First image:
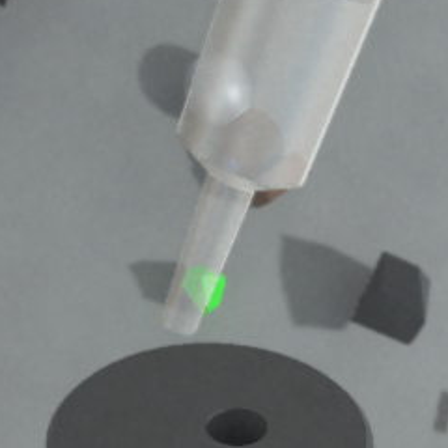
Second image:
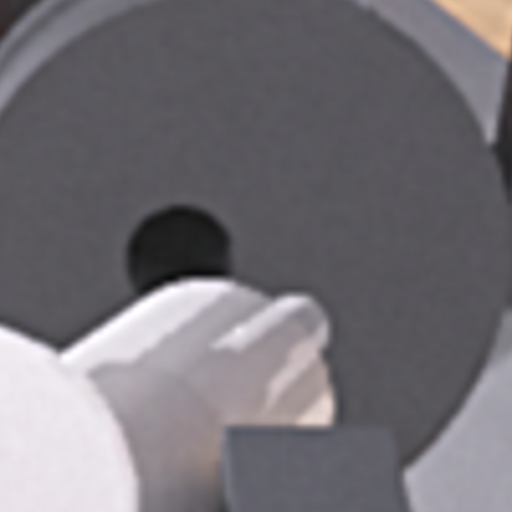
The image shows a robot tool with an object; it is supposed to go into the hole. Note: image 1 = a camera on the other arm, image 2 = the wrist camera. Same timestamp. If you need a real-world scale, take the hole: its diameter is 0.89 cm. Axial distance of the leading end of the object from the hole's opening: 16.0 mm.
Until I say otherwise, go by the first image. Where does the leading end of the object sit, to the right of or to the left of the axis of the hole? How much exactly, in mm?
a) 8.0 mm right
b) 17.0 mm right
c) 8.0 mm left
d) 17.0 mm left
c

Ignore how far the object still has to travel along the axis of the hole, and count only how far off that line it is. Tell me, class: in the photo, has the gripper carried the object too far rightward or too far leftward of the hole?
It has carried it too far leftward.

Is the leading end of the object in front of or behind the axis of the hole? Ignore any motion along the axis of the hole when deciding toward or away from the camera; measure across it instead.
Behind

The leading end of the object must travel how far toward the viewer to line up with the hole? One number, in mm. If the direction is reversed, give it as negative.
0.8

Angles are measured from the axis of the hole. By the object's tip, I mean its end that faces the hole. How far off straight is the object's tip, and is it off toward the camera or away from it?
3°, toward the camera

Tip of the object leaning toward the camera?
Yes

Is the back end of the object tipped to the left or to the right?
right

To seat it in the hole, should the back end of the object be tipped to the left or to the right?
left
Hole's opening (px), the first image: (236, 426)
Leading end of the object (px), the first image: (178, 324)
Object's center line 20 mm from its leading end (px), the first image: (231, 181)
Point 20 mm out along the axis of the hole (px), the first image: (240, 300)
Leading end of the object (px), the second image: (297, 327)
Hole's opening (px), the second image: (180, 259)
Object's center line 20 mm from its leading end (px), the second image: (226, 388)
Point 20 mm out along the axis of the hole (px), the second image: (195, 311)
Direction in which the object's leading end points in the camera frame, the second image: [0.34, -0.25, 0.91]
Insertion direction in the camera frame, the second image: [0.01, -0.26, 0.97]
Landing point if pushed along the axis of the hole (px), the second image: (277, 285)
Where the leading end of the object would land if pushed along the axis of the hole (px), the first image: (179, 422)

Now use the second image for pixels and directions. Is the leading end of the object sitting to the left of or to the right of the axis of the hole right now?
Right

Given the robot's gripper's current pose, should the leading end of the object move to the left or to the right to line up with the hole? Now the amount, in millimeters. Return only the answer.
7.8 mm left
